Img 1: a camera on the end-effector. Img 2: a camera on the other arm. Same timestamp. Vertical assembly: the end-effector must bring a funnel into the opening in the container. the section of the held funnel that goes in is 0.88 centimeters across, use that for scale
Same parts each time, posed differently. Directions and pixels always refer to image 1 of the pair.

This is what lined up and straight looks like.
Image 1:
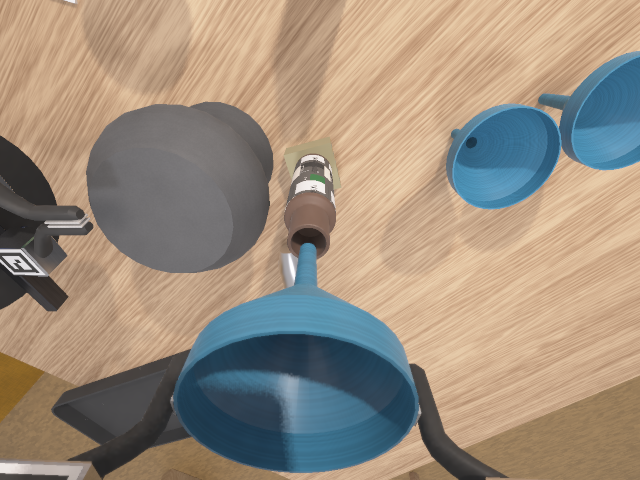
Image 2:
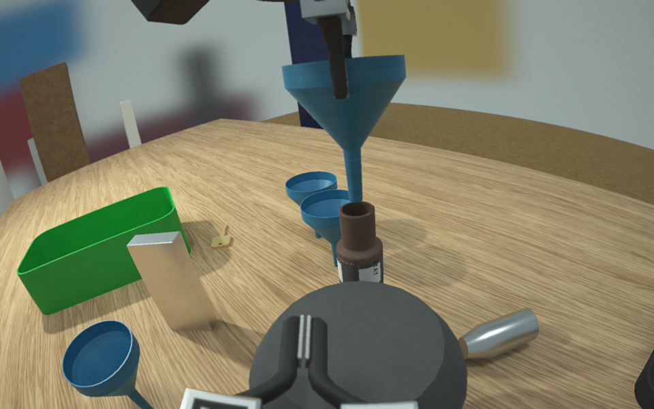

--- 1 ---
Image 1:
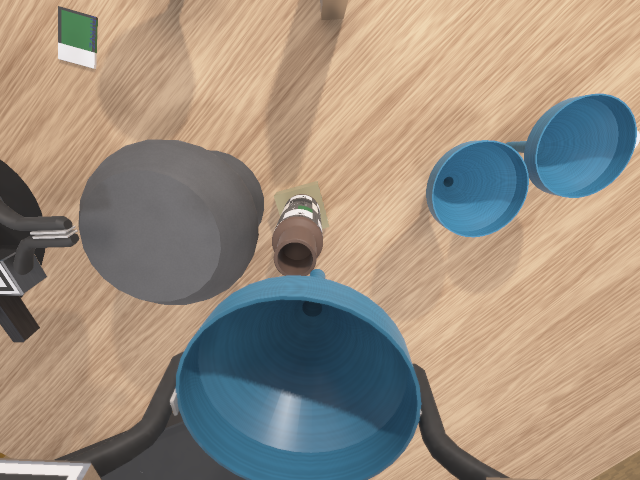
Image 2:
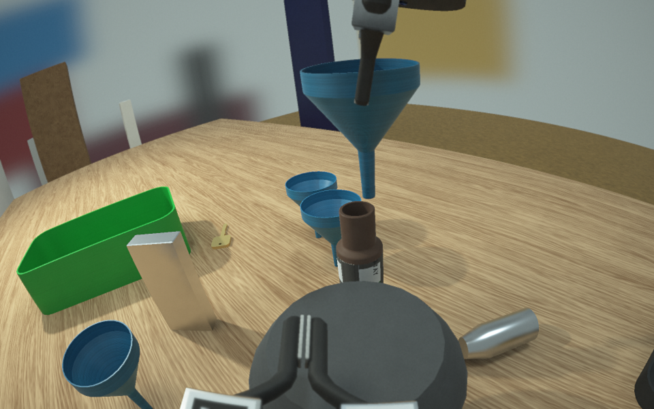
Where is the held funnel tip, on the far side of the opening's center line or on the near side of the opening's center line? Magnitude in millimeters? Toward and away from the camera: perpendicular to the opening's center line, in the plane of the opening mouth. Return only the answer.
6.7 mm to the far side
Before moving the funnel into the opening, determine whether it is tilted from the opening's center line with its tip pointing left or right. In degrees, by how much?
5 degrees right
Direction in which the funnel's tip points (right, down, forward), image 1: [0.06, -0.30, 0.95]

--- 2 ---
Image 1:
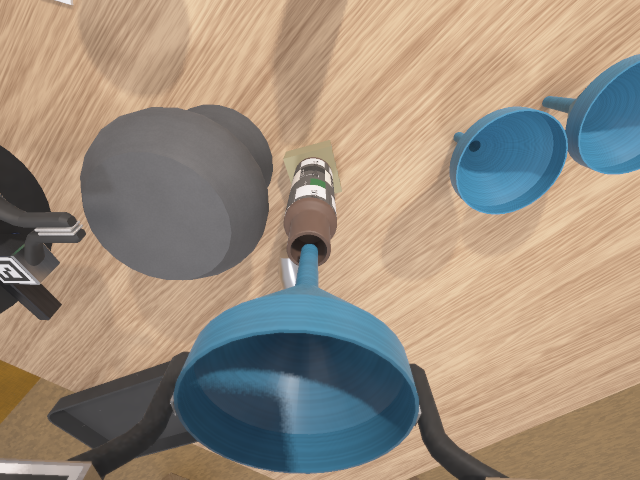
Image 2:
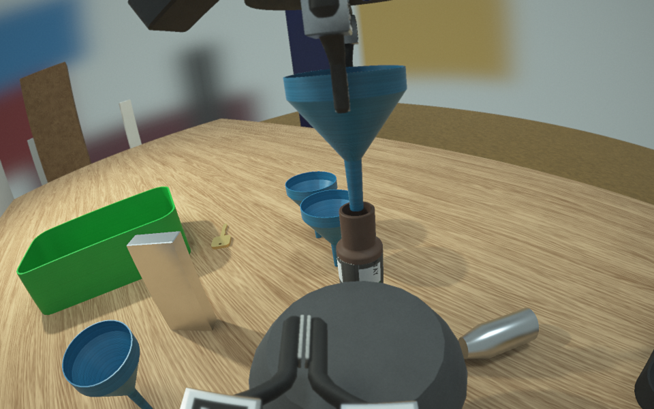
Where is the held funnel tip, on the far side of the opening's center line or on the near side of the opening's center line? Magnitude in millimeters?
0.0 mm
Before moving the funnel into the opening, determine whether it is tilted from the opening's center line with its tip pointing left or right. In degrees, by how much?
1 degree right
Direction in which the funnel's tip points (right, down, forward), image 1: [0.01, -0.50, 0.86]

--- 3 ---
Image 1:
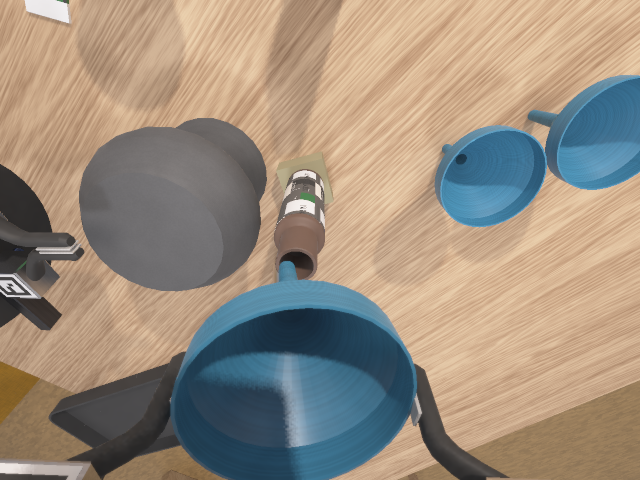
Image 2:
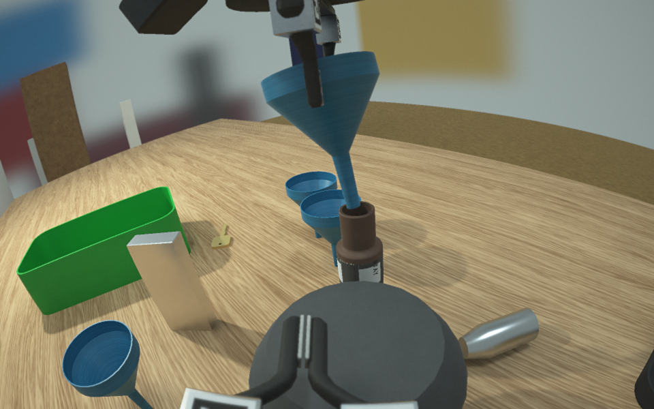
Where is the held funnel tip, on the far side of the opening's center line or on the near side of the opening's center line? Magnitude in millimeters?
0.9 mm to the near side
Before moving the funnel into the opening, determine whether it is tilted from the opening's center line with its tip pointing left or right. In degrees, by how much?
7 degrees left
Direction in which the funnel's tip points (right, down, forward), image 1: [-0.14, -0.37, 0.92]

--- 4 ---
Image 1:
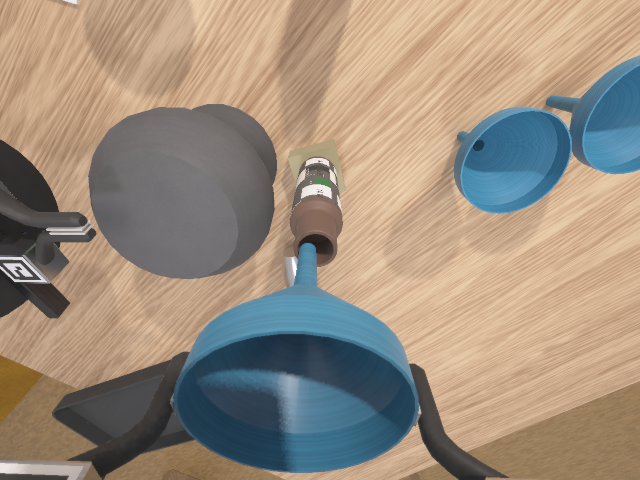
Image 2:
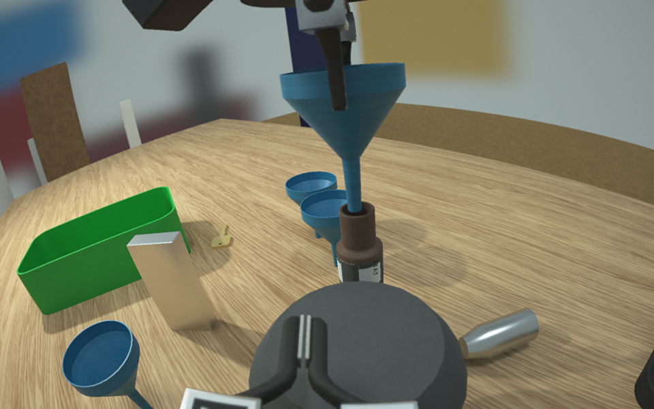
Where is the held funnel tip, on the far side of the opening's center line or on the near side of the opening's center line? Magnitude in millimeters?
0.7 mm to the near side
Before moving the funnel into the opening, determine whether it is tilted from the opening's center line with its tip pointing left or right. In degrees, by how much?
0 degrees
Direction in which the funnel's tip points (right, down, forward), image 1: [0.00, -0.51, 0.86]
